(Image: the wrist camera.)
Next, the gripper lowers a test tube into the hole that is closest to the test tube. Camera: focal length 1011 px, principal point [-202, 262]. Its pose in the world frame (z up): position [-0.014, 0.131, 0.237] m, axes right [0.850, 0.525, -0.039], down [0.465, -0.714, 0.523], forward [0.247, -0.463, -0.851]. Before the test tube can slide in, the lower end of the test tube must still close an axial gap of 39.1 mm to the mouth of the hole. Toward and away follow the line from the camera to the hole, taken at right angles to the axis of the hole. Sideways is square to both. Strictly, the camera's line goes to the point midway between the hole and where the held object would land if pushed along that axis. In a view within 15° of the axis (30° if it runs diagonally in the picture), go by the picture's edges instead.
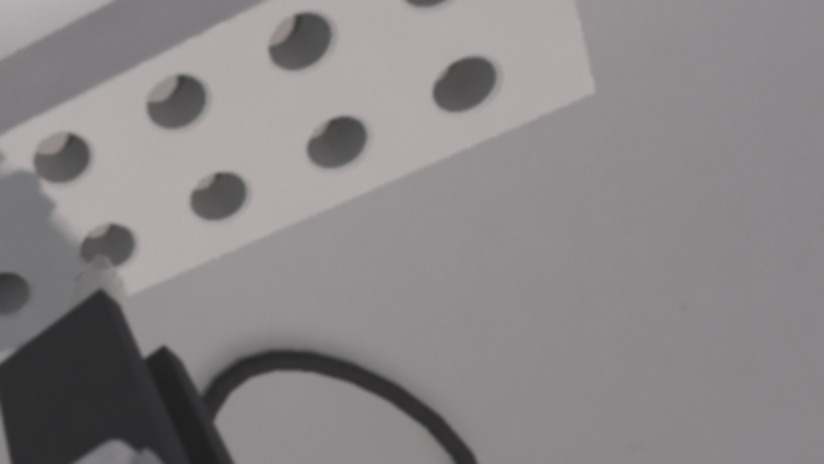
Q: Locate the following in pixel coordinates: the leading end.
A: [101, 259]
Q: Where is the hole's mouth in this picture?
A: [62, 160]
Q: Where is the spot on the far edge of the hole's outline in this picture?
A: [71, 182]
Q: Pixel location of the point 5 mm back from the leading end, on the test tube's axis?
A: [99, 277]
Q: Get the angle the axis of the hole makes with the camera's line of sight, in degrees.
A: 28 degrees
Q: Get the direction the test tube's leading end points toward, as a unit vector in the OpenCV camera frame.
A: [0.28, -0.66, 0.70]
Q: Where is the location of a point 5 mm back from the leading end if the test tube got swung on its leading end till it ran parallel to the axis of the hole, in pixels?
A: [107, 273]
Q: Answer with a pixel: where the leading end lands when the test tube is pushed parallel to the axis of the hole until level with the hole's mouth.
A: [62, 165]
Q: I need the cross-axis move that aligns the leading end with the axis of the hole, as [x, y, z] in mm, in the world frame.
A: [-0.8, 0.9, 0.0]
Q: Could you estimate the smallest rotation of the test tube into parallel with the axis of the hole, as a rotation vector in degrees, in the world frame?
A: [-17, 6, 0]
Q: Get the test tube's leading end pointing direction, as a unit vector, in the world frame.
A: [0.10, 0.30, -0.95]
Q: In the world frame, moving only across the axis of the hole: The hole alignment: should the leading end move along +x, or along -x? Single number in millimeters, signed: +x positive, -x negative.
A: -1
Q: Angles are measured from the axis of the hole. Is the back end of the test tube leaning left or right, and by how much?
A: Left, 18°
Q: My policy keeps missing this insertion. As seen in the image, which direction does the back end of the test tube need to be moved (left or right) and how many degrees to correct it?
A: Right, 18 degrees
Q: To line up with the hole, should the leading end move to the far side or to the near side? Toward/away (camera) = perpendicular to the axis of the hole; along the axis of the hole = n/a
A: near side
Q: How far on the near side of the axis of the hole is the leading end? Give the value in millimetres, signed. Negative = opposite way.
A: -1
